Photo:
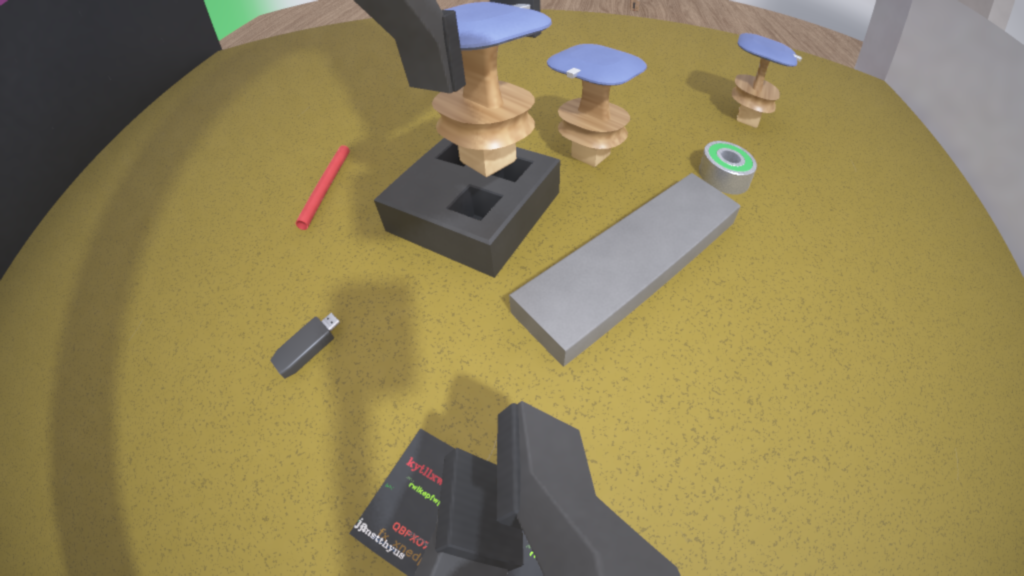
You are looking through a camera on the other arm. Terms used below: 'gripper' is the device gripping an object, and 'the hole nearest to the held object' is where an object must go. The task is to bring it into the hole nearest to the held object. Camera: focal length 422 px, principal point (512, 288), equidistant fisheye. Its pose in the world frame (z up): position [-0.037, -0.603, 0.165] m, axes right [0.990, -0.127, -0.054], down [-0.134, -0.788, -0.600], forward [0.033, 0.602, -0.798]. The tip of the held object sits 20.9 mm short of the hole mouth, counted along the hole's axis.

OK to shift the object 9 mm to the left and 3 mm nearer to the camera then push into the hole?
Not yet. Twist the object 16° anticlockwise, as seen from its top. Then make that move, and slide it straight in.

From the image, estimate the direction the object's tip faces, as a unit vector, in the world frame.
[-0.02, -0.02, -1.00]

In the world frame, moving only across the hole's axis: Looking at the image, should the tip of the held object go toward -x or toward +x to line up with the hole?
-x

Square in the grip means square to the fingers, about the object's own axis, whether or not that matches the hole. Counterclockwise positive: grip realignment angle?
+16°

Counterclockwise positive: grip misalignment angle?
-16°
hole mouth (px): (474, 201)
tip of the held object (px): (488, 162)
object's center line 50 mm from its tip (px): (479, 65)
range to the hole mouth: 21.4 cm
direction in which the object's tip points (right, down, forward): [0.04, 0.62, 0.78]
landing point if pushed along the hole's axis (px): (492, 195)
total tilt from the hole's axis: 2°
